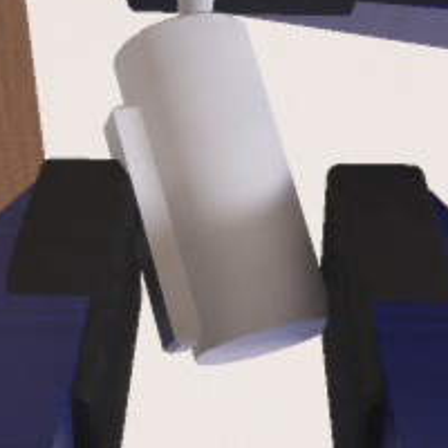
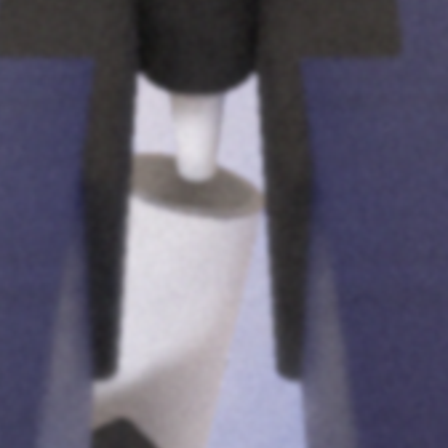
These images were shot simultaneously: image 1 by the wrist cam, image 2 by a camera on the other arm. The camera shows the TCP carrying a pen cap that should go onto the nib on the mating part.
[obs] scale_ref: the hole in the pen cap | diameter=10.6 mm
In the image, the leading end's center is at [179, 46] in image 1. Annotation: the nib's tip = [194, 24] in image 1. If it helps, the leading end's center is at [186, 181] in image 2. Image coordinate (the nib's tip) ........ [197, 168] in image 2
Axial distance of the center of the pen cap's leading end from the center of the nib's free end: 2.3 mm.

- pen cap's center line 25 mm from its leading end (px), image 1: [253, 299]
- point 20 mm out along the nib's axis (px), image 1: [191, 237]
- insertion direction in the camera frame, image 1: [0.02, -1.00, 0.01]
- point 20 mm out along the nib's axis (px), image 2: [197, 355]
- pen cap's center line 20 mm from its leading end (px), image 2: [137, 402]
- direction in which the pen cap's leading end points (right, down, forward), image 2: [0.21, -0.94, -0.26]
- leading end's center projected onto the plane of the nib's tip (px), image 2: [186, 158]
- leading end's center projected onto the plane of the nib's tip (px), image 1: [180, 21]
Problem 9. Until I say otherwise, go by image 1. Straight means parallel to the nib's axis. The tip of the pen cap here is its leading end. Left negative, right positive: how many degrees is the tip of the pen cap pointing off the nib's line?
-16°
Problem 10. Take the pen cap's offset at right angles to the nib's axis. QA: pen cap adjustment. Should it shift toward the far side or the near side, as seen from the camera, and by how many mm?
Far side, 1 mm
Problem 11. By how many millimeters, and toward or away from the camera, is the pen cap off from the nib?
1 mm toward the camera.
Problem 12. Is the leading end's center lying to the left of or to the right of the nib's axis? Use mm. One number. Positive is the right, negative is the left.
-1
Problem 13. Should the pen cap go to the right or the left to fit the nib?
It should go to the right.
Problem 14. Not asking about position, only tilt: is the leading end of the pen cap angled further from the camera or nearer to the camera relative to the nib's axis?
further
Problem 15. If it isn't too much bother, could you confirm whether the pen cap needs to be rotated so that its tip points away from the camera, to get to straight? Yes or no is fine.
No
